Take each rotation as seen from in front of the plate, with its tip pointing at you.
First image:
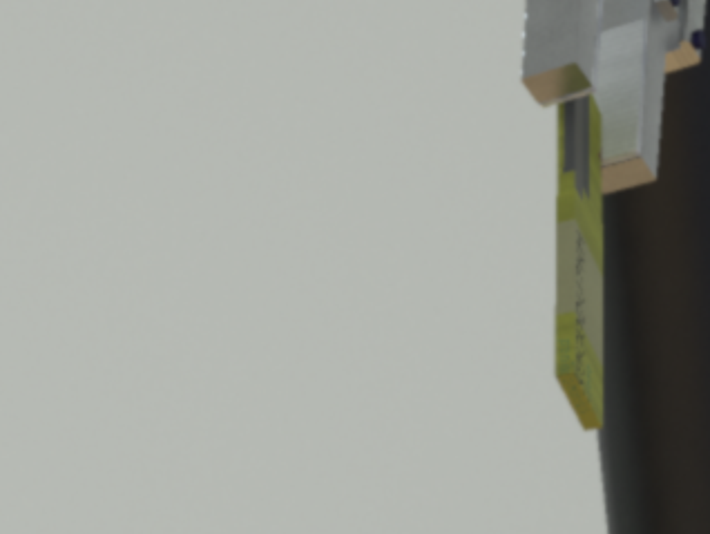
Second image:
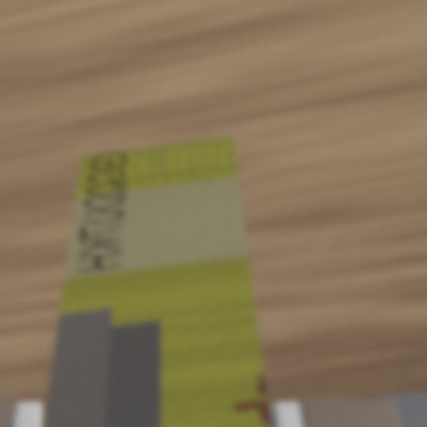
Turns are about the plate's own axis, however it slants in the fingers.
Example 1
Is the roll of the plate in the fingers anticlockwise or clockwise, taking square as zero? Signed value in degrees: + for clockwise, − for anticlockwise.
8.0
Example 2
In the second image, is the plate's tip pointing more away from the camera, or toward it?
Away
